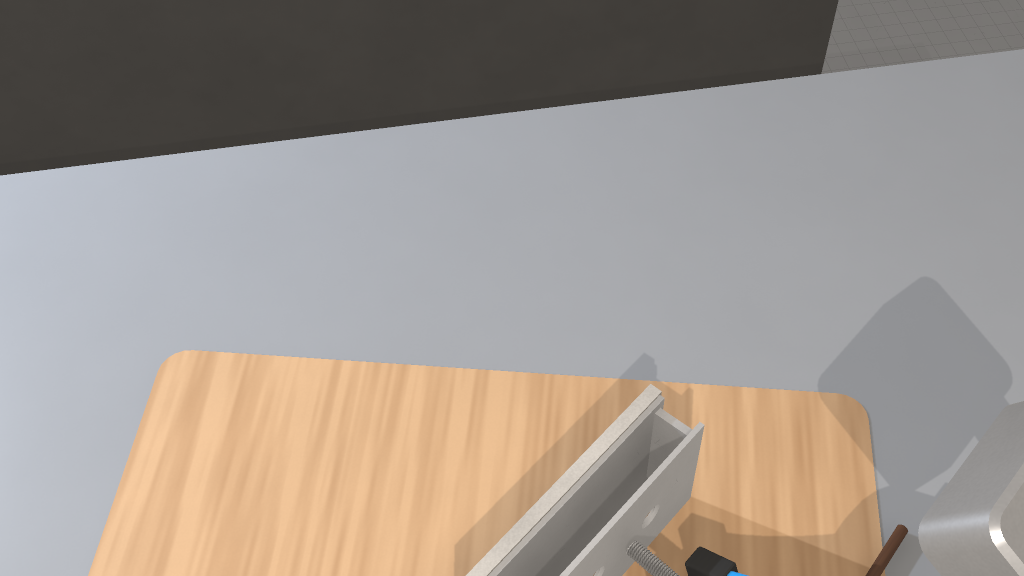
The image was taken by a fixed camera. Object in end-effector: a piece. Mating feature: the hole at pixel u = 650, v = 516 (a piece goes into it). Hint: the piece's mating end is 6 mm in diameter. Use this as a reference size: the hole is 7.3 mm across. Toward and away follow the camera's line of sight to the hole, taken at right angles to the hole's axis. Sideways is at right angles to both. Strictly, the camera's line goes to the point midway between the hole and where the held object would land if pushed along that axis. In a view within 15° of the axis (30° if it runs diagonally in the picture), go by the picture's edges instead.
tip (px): (631, 546)
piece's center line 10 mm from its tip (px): (654, 566)
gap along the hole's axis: 2.3 mm
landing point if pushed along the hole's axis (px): (625, 542)
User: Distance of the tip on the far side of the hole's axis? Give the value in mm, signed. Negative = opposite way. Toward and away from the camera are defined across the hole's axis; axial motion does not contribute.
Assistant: -7.0
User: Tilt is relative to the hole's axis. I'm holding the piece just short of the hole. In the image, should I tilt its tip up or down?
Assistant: Down
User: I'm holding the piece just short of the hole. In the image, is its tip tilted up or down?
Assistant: Up
